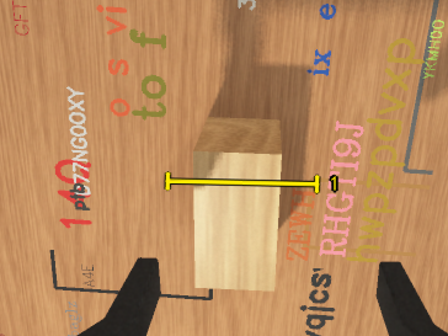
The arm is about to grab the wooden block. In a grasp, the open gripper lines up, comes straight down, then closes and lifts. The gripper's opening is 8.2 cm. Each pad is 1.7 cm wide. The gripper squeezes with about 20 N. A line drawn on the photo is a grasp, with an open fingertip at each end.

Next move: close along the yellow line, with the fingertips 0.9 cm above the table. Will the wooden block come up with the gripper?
Yes.
